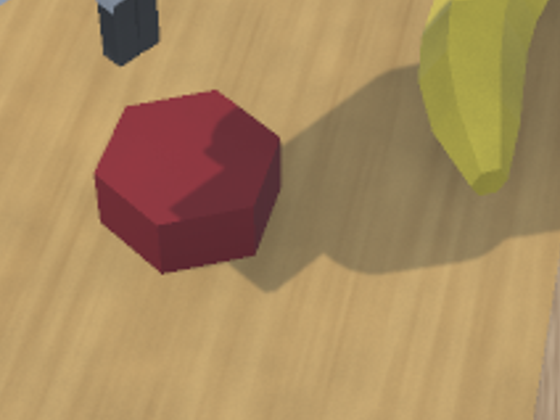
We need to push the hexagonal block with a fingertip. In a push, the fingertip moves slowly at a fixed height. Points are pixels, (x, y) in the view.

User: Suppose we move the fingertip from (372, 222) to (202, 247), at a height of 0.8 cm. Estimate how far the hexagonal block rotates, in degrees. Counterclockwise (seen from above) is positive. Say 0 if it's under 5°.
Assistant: -29
